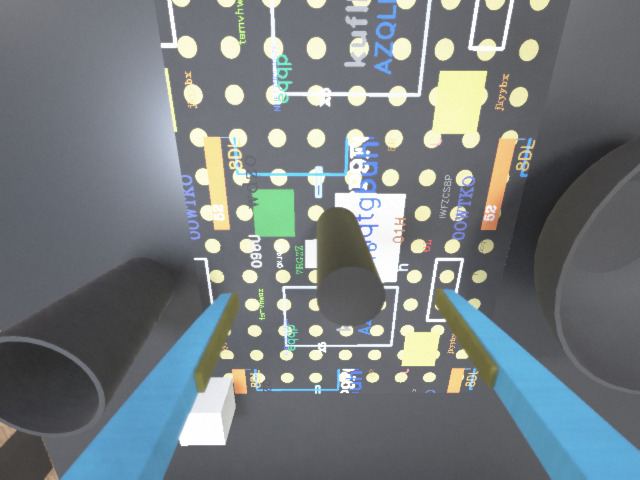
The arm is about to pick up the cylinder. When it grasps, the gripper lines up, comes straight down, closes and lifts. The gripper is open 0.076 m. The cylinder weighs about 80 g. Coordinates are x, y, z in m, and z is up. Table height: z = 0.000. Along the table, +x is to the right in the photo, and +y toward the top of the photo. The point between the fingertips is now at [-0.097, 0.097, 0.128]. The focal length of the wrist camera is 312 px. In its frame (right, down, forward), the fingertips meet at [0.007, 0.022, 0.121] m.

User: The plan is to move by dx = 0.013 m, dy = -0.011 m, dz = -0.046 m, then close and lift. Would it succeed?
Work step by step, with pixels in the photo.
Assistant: Open fingertips: [283, 270] and [425, 268]
Their height above the table: 0.082 m
Way in: clear.
The fingers overlap it by 0.021 m from their tips.
Width at the pads: 0.033 m
Once gripped, the pads press on it about 5° from head-on.
Weight: about 80 g
Center of mass: [342, 253], 0.004 m horizontally from the middle of where it's gripped
The pads can hold that.
Answer: Yes
